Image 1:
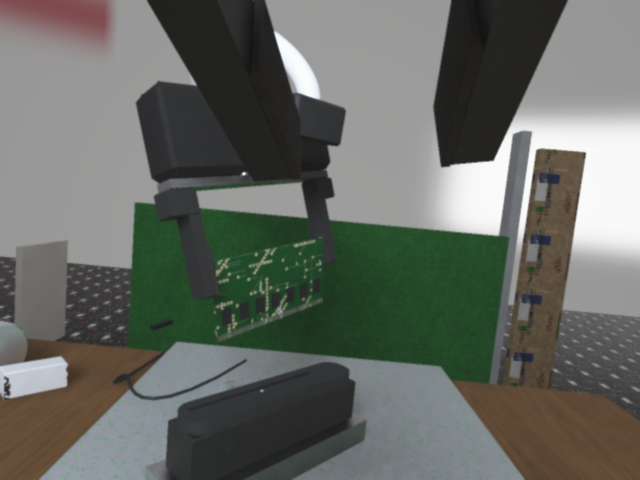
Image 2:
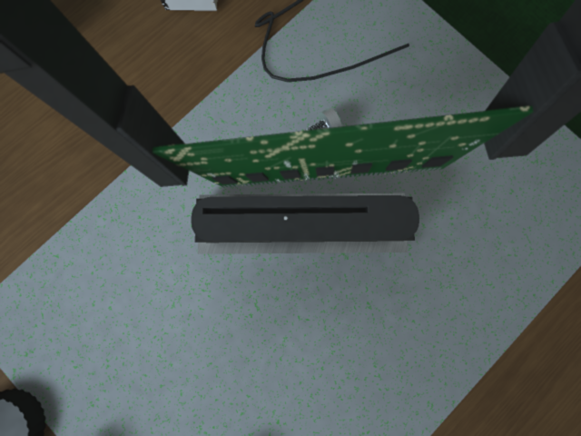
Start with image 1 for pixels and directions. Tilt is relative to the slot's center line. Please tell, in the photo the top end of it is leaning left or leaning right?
left
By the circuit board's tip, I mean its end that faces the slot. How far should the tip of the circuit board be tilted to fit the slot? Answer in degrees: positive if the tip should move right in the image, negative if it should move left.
-6°
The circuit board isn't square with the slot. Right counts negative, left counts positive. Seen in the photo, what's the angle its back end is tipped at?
6°
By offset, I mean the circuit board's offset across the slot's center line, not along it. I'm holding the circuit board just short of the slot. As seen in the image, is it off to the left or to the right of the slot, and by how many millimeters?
To the right, 9 mm
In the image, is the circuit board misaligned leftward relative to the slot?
No
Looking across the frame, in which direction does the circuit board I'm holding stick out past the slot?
To the right.
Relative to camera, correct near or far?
Near
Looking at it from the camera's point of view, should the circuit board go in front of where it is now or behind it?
front
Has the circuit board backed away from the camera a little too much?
Yes
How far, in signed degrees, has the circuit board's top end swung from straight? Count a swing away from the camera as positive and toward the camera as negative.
-6°
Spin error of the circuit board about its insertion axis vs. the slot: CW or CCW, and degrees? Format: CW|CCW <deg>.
CCW 2
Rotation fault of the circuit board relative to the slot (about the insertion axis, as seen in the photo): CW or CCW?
CCW
